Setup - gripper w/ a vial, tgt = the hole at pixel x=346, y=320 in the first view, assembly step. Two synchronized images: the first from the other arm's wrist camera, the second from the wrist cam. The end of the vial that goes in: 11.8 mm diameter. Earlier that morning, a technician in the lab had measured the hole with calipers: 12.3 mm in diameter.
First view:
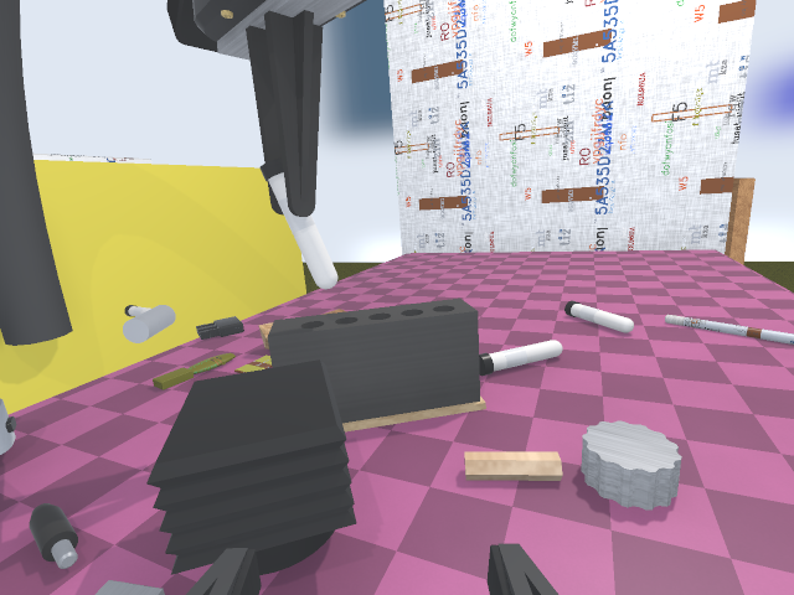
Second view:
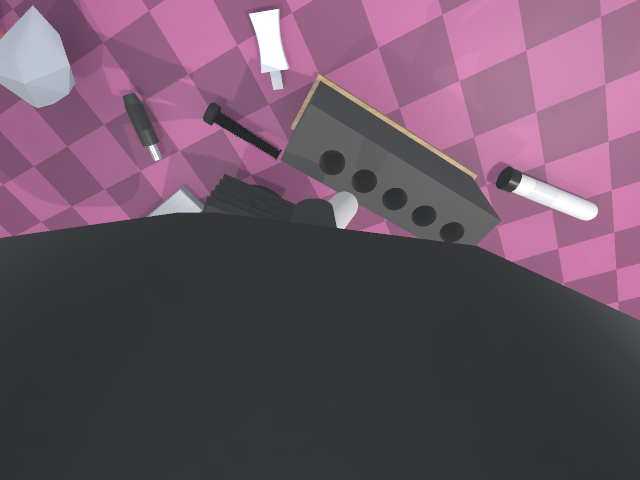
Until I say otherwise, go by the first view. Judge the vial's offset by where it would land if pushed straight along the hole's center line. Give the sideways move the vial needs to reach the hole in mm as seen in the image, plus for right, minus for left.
+6 mm

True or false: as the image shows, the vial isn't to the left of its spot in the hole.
False

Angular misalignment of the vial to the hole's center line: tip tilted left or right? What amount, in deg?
Right, 17.2 deg

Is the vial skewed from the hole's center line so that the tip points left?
No

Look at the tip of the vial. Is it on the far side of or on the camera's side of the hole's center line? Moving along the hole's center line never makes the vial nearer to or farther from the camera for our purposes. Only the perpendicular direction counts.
Camera's side
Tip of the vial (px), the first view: (330, 287)
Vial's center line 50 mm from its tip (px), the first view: (287, 192)
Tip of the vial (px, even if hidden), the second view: (347, 201)
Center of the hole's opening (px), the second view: (364, 181)
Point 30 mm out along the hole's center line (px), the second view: (365, 212)
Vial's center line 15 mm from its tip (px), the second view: (338, 212)
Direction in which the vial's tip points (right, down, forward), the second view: [0.31, -0.37, 0.88]
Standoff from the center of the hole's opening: 20 mm
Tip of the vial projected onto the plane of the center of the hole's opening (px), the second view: (347, 182)
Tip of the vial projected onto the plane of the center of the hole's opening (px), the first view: (335, 324)
